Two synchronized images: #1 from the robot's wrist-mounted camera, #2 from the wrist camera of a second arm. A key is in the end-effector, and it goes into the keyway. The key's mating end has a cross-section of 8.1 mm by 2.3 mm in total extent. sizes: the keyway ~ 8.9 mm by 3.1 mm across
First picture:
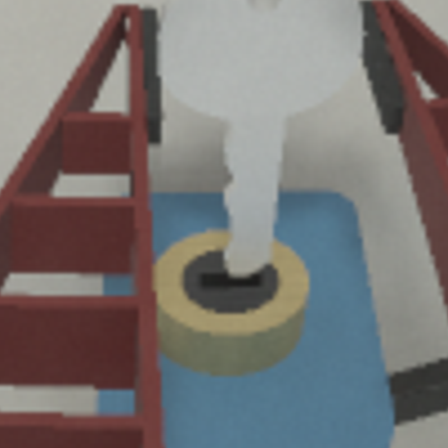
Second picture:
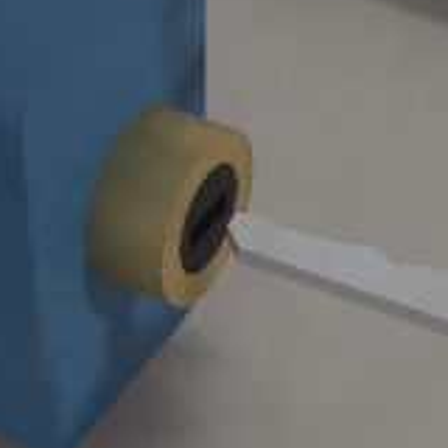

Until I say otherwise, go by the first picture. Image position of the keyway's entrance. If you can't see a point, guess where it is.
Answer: (230, 280)
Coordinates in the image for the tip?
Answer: (238, 270)
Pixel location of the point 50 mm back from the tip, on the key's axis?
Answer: (261, 13)
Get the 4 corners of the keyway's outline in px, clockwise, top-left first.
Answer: (198, 273), (260, 272), (262, 287), (199, 288)
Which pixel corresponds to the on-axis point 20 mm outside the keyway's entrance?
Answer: (238, 190)
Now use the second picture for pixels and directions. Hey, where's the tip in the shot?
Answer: (232, 225)
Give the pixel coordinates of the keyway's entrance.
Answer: (208, 219)
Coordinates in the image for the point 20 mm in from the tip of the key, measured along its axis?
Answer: (391, 280)
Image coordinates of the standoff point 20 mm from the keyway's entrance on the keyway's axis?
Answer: (364, 272)
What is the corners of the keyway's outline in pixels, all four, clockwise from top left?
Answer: (227, 188), (226, 208), (190, 250), (190, 229)
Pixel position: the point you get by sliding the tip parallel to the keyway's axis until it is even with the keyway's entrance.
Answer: (205, 216)
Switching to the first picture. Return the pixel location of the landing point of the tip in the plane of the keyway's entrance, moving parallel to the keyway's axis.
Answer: (237, 285)
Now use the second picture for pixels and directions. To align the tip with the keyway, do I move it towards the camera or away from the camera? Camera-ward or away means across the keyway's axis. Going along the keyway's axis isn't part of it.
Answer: Away
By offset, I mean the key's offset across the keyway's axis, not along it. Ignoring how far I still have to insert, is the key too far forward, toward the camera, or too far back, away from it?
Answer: It's too far forward.
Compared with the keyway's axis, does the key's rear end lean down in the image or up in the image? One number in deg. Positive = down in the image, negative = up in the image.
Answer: 0
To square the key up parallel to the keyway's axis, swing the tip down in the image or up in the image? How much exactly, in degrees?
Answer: 0°
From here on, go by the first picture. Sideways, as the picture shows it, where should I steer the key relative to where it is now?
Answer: Further left
